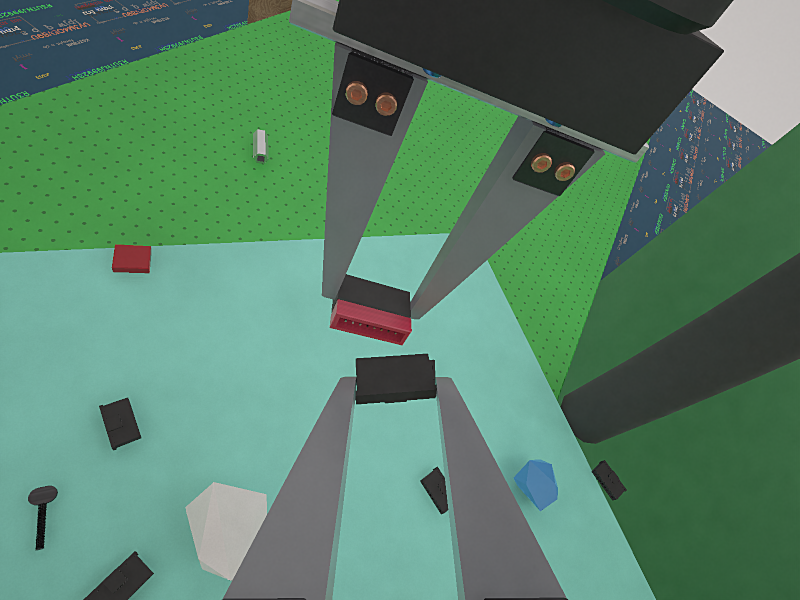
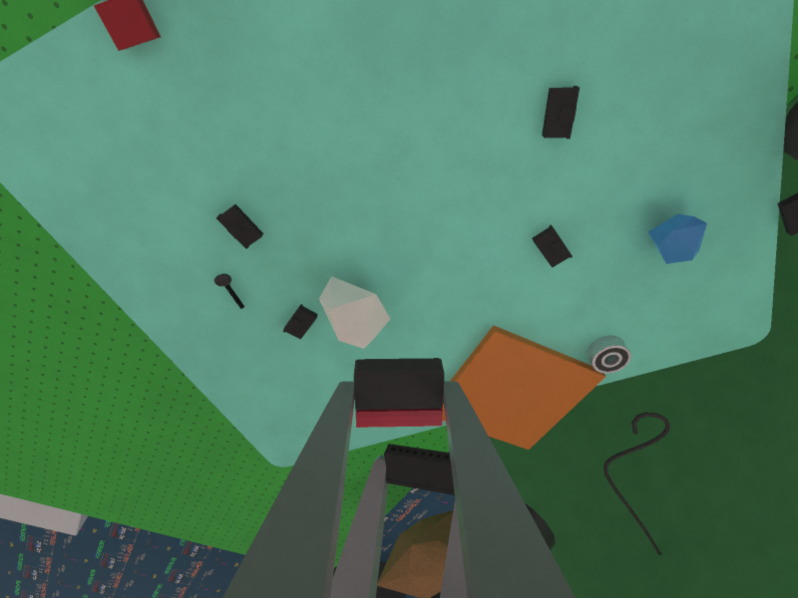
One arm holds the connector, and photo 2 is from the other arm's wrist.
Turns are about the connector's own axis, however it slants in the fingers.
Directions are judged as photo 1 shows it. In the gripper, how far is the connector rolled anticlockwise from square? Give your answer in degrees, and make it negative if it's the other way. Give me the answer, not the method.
-3
